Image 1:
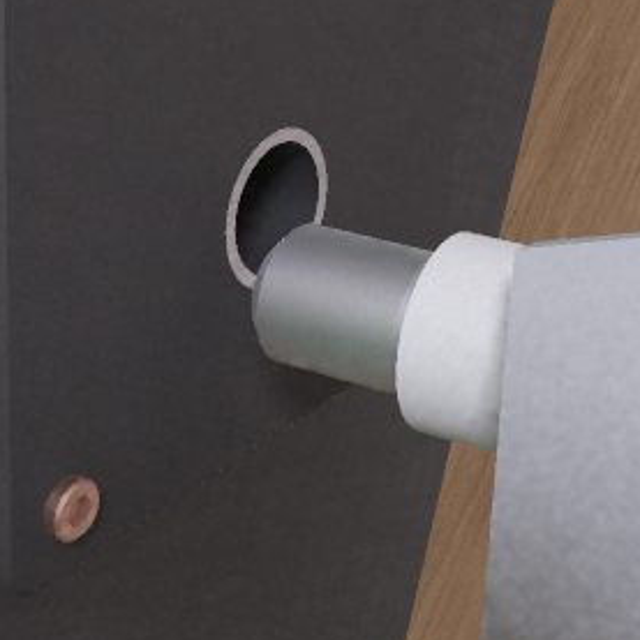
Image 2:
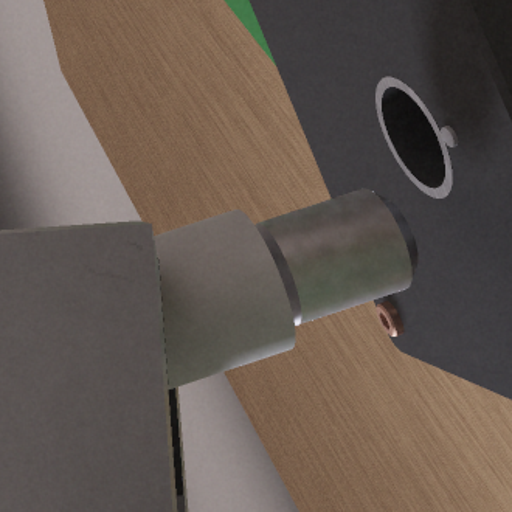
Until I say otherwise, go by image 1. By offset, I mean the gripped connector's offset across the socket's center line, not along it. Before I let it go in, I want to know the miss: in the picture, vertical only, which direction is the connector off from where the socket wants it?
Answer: Down
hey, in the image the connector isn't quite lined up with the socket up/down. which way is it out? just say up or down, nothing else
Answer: down
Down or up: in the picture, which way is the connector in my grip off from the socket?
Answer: down
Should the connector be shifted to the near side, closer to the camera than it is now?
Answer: No
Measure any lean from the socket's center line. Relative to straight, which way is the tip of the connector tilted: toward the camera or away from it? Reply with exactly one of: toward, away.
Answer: toward
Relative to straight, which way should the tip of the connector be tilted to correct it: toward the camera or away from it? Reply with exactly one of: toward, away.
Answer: away
